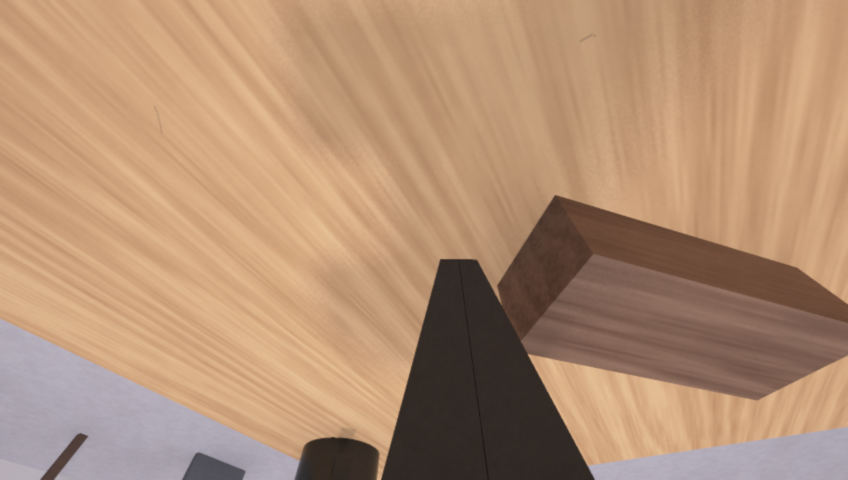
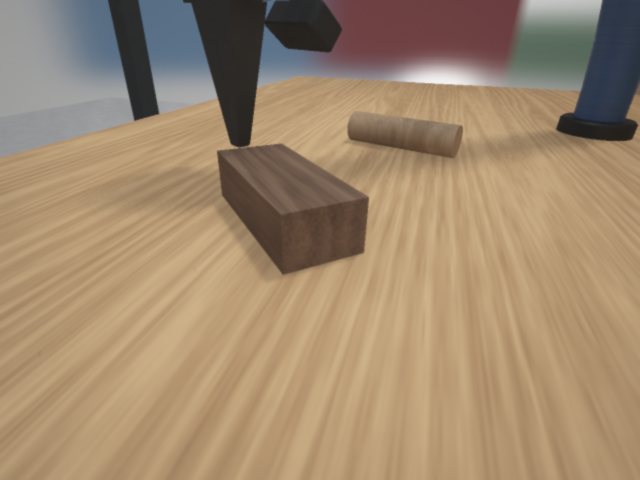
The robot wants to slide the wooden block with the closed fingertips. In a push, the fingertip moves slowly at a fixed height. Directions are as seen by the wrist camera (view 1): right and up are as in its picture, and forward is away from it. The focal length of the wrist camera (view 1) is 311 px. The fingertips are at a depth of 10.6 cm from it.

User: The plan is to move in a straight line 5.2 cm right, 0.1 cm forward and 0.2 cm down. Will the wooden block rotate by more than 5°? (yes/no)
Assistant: yes

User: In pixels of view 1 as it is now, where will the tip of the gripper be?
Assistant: [610, 275]

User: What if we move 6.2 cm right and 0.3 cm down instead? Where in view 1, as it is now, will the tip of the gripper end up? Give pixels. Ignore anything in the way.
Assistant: [639, 279]

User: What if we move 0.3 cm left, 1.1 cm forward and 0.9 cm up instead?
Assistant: [444, 242]

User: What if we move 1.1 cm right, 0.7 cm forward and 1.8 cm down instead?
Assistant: [484, 315]

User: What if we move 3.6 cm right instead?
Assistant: [564, 269]

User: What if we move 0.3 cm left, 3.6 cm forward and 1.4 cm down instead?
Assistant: [443, 291]
